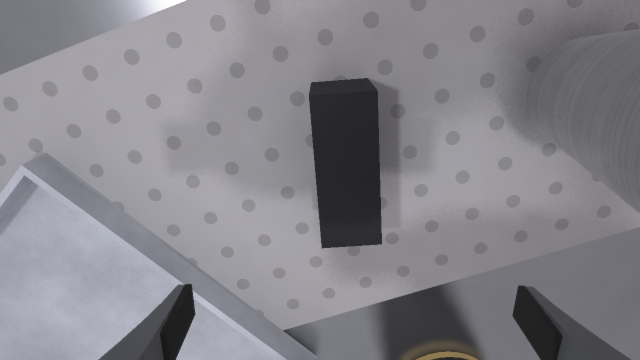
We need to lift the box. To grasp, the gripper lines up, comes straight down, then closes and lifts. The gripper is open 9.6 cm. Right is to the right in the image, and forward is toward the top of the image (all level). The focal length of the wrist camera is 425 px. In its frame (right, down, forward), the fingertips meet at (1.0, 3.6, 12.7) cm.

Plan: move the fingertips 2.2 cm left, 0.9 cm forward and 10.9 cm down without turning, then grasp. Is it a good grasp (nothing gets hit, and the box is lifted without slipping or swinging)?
Yes.

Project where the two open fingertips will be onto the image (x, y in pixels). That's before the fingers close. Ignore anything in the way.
(209, 159) and (389, 160)

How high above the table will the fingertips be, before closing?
1.4 cm

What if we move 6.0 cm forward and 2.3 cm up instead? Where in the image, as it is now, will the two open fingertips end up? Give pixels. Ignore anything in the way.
(131, 118) and (609, 120)
